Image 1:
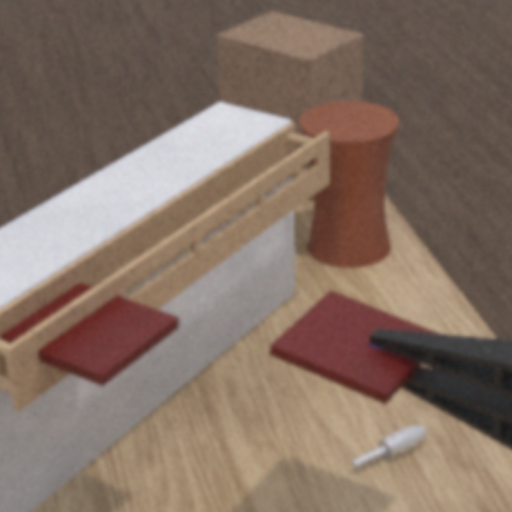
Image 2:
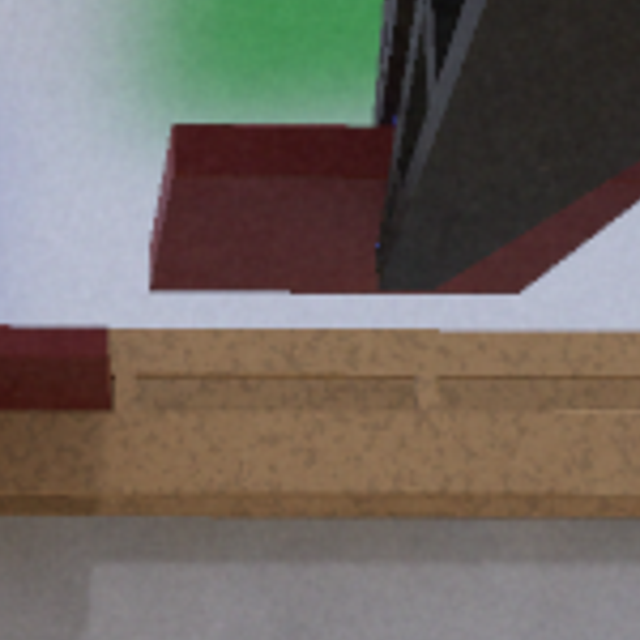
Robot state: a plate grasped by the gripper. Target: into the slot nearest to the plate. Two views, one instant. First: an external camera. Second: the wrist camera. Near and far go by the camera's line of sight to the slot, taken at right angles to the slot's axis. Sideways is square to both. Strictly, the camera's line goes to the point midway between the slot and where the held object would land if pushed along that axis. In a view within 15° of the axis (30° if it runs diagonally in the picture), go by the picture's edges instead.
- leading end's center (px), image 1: x=300, y=321
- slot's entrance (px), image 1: x=161, y=270
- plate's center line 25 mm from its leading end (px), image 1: x=353, y=342
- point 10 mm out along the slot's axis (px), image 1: x=179, y=277
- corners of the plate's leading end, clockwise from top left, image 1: x=269, y=344, x=330, y=289, x=329, y=299, x=269, y=355
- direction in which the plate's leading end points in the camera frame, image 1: [-0.87, -0.32, 0.38]
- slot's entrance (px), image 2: x=276, y=393
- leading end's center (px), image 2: x=333, y=273
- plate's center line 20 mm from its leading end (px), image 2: x=359, y=236
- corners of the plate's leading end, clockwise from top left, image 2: x=148, y=251, x=515, y=255, x=517, y=295, x=148, y=292
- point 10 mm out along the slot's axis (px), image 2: x=282, y=378
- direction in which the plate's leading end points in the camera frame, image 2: [-0.03, 0.15, 0.99]
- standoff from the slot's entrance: 72.4 mm
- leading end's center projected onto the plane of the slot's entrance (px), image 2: x=278, y=406
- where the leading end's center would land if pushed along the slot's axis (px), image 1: x=162, y=275
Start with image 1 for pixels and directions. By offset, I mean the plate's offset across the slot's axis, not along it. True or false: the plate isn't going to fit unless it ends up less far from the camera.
True
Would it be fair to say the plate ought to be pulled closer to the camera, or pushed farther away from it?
pulled
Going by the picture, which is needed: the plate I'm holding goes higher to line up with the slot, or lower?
higher
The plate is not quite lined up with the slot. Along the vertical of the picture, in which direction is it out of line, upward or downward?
Downward
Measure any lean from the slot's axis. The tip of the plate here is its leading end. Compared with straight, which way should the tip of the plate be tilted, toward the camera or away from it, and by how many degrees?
Away from the camera, 5°
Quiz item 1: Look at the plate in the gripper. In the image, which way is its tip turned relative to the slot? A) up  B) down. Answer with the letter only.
A
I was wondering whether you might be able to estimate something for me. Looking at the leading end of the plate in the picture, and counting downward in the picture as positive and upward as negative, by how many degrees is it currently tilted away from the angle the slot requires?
-4°
